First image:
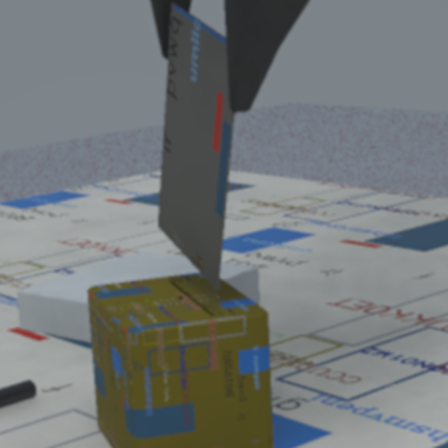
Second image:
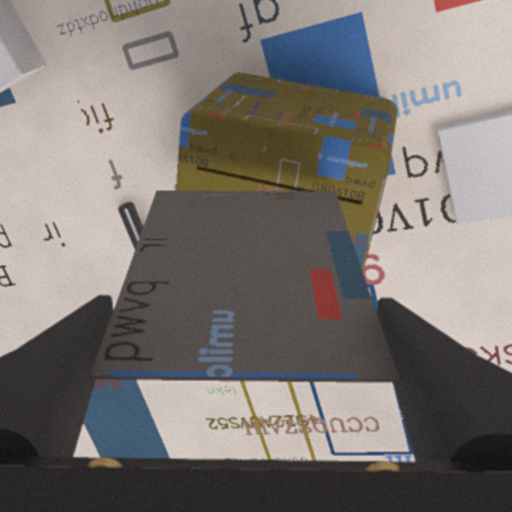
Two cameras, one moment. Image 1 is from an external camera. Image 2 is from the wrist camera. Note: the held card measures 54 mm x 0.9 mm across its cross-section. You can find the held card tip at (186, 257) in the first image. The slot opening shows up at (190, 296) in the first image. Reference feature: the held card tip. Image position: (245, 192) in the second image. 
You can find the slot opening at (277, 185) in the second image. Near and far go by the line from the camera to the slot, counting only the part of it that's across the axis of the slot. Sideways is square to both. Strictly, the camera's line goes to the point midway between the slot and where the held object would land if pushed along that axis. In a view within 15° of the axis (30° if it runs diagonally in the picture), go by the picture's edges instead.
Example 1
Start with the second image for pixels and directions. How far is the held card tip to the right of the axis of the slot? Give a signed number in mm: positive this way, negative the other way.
-7.3
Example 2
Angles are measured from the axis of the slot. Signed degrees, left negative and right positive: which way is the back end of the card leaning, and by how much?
+12°
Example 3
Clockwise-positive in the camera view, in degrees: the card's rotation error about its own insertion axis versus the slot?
-7°
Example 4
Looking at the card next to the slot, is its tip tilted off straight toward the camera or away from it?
Its tip is tilted off away from the camera.
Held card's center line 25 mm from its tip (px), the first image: (191, 193)
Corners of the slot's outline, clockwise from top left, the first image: (168, 280), (172, 280), (214, 314), (211, 315)
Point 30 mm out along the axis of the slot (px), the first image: (185, 214)
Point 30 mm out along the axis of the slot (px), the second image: (254, 226)
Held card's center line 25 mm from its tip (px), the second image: (245, 228)
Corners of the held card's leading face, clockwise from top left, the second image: (161, 190), (330, 191), (330, 193), (161, 192)
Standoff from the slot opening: 13.0 mm
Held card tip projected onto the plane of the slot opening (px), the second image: (255, 176)
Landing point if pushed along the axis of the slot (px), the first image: (188, 291)
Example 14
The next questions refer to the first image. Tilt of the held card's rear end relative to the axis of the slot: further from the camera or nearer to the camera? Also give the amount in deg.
13 degrees nearer
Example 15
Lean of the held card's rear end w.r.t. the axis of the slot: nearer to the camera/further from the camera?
Nearer
